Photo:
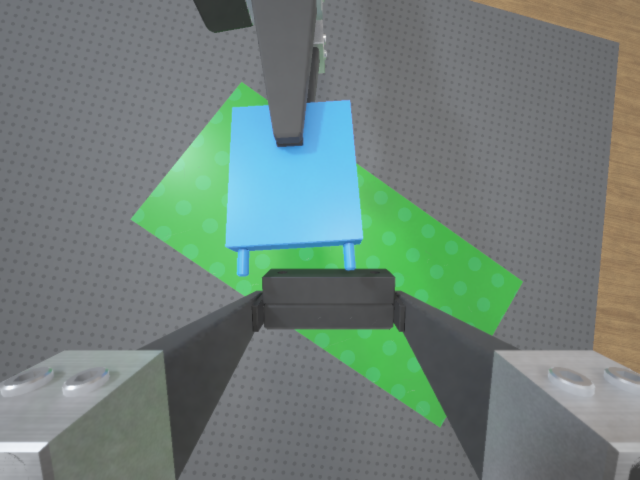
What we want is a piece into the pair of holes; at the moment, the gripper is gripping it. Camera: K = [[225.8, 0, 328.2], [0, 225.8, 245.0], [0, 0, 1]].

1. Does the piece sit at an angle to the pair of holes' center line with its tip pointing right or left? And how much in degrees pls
Right, 2°

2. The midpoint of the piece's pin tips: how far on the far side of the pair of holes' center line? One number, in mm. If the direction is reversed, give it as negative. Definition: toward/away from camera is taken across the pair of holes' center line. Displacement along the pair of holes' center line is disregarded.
-13.2

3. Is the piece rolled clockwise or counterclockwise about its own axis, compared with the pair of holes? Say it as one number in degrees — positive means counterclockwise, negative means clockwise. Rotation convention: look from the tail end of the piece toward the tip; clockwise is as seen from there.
-1

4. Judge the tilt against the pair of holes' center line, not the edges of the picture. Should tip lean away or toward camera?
away

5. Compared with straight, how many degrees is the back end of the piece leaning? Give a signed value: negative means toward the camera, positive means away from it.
+21°
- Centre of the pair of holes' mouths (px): x=328, y=272
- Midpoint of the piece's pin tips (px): x=296, y=272
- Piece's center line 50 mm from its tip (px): x=293, y=157
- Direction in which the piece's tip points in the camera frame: [0.06, 0.97, -0.23]
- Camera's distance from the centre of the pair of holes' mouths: 10.1 cm
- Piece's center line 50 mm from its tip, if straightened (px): x=293, y=134
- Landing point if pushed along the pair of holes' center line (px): x=296, y=281
